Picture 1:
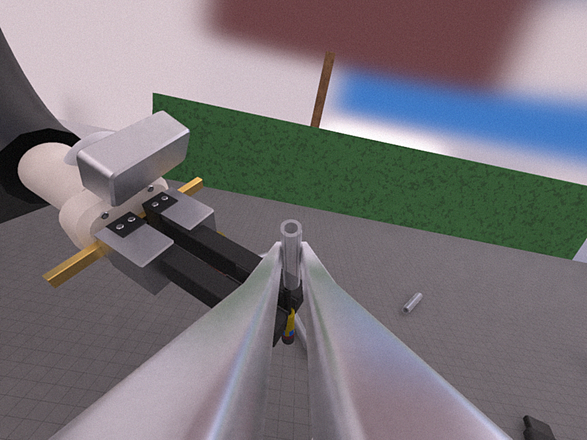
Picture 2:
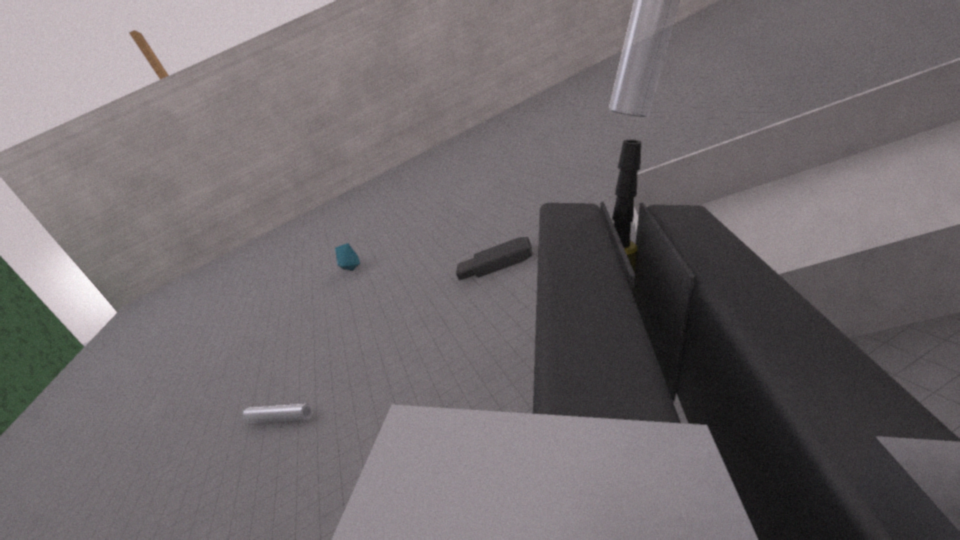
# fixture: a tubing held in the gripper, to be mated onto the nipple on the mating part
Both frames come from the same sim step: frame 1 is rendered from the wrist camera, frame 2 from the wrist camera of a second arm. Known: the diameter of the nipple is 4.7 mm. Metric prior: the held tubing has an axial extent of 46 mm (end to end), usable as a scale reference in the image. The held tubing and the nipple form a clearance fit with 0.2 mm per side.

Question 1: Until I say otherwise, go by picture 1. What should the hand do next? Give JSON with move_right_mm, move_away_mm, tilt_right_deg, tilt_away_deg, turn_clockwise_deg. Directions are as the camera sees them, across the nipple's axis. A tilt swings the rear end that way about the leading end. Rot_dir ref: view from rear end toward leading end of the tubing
{"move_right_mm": -2.5, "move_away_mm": 0.3, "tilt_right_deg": 0, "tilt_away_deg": 10, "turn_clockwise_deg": 0}
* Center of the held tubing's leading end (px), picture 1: (291, 282)
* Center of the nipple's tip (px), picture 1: (286, 288)
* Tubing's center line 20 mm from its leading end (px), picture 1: (291, 263)
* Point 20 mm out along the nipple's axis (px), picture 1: (286, 263)
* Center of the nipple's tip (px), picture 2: (632, 141)
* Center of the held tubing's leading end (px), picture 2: (628, 113)
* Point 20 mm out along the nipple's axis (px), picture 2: (645, 34)
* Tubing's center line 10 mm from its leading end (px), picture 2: (641, 61)
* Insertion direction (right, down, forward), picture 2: [0.02, 0.88, 0.48]
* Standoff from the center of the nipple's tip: 5.2 mm
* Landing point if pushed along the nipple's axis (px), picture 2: (625, 138)
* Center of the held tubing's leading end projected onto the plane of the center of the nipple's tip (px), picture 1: (291, 288)
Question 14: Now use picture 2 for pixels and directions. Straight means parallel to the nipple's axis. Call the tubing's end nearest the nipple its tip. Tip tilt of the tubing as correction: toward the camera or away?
As correction, the tip should be tilted 6° away from the camera.
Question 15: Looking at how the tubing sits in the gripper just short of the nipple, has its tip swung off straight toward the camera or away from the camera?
Its tip has swung 6° toward the camera.
